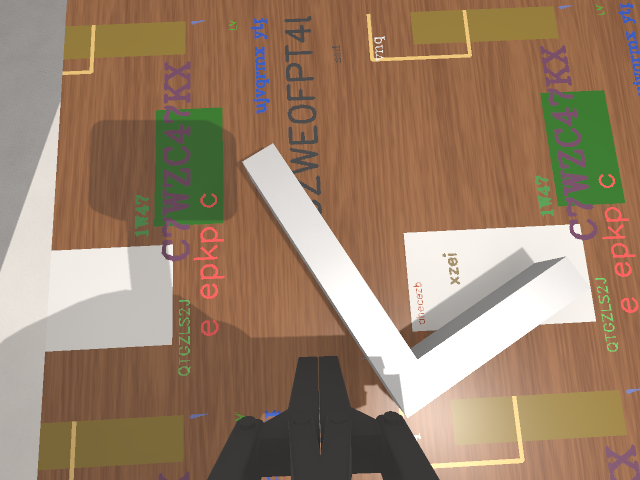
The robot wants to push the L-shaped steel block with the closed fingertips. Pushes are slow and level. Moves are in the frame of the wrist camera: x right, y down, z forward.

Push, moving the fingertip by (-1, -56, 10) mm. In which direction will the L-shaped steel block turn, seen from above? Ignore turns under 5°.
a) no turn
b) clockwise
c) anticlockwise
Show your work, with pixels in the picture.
The push goes from (318, 370) to (316, 229).
In the picture, it goes mostly up.
The center of mass is at (394, 292).
The push's line passes left of the center of mass.
Pushing up, left of the center of mass, turns it clockwise.
Answer: b

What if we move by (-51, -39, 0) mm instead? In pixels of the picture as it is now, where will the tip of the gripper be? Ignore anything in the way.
(190, 272)

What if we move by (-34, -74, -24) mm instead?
(217, 172)
